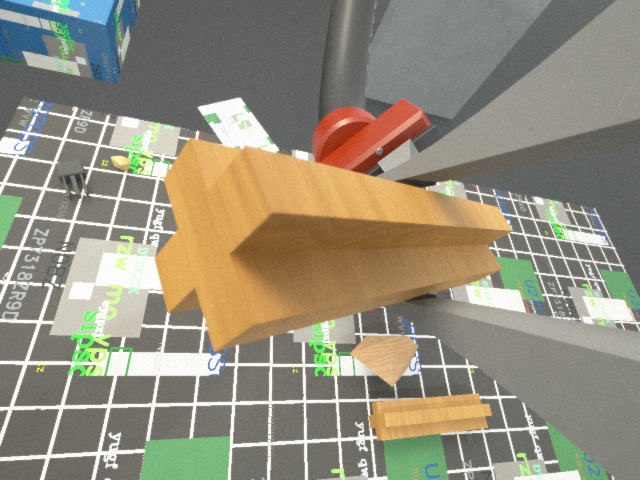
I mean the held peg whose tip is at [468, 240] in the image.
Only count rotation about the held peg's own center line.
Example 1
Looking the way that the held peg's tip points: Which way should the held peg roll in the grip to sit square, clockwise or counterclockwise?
clockwise

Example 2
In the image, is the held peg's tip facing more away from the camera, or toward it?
away
